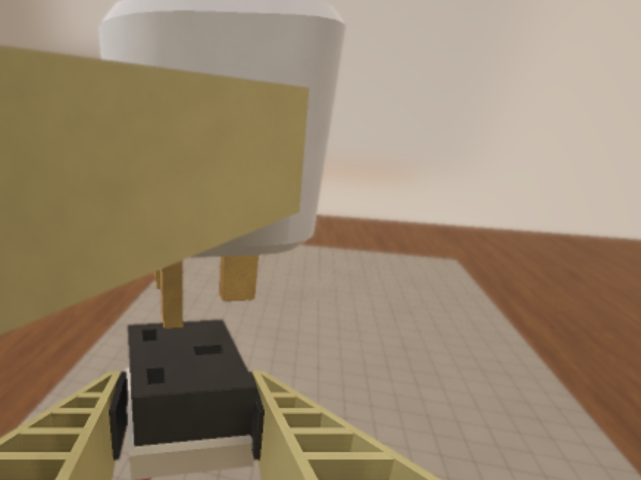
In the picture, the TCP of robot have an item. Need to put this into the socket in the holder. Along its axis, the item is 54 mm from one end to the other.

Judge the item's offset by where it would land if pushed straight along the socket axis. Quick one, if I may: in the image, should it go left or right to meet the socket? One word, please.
left

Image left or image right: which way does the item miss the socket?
Image right

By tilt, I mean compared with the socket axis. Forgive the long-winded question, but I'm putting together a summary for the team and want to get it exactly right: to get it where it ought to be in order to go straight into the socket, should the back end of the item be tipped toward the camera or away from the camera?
Toward

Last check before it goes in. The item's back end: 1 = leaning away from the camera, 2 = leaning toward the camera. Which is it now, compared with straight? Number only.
1

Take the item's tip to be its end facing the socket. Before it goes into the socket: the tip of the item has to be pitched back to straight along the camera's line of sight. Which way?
Away from the lens

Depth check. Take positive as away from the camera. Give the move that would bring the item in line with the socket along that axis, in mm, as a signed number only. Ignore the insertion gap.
+12.8

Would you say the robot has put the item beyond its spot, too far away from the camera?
No

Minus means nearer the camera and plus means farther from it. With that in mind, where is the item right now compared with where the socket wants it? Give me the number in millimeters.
-12.8 mm
